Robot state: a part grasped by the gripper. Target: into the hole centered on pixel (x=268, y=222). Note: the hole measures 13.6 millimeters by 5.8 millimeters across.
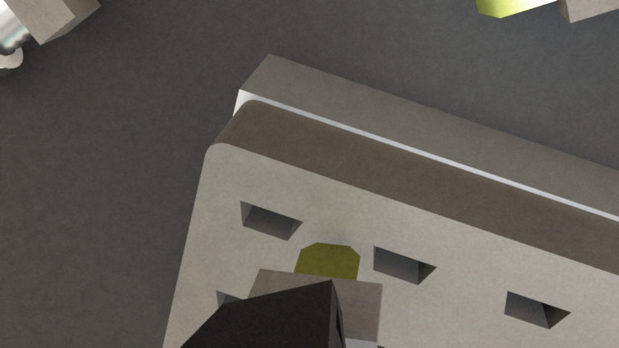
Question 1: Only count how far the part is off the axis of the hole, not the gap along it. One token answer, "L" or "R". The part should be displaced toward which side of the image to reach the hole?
L

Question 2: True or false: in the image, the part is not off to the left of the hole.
True

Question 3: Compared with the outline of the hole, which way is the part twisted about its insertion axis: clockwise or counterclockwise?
It's twisted counterclockwise.
